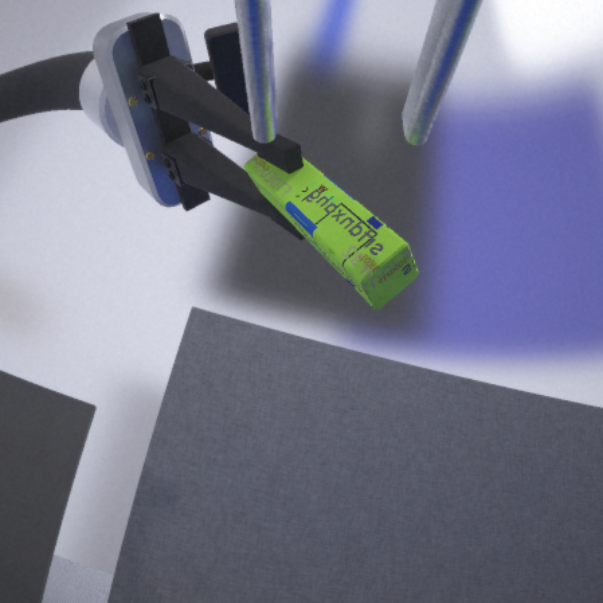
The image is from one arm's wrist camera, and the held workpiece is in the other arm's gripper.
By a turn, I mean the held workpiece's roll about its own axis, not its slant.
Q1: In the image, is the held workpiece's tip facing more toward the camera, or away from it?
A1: toward
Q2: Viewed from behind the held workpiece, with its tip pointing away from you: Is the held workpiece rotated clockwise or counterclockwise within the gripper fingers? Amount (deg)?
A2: clockwise, 19.0°
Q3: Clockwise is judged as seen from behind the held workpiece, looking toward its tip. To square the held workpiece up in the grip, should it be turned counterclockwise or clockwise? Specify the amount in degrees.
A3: counterclockwise, 19.0°
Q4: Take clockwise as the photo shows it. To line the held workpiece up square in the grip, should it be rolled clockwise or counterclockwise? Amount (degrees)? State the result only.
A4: clockwise, 19.0°
